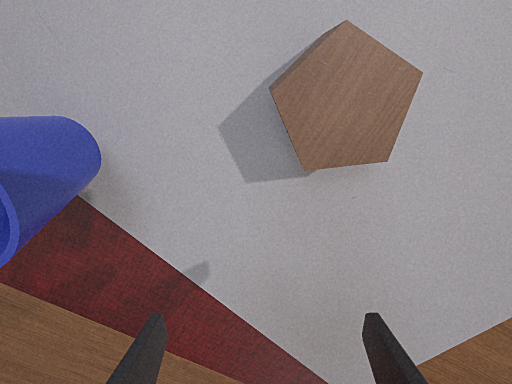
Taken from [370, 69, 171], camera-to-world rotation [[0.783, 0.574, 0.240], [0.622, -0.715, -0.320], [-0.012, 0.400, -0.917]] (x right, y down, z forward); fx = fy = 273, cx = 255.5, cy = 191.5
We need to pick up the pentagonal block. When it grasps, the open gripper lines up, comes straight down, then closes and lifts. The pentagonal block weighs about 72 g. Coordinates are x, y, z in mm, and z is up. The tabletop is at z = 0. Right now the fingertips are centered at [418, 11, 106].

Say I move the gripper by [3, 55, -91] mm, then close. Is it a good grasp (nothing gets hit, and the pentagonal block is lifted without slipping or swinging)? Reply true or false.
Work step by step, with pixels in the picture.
Open fingertips: [269, 140] and [383, 137]
Their height above the table: 15 mm
Way in: clear.
The fingers overlap it by 30 mm from their tips.
Width at the pads: 51 mm
Once gripped, the pads press on it about 20° from head-on.
Weight: about 72 g
Center of mass: [333, 102], 22 mm horizontally from the middle of where it's gripped
The pads can hold that.
Answer: true
